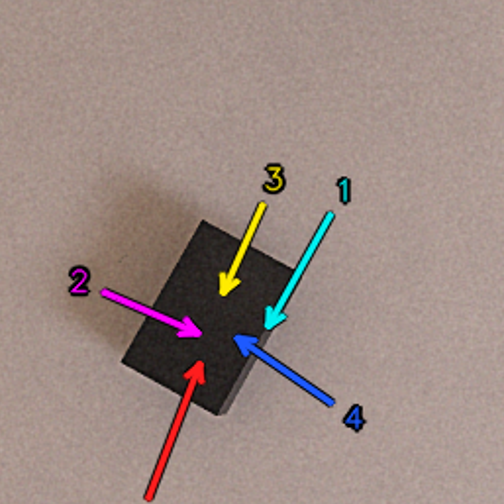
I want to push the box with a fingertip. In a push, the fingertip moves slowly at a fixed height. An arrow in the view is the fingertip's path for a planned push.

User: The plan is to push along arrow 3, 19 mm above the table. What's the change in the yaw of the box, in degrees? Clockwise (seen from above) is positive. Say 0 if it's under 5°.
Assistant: 0
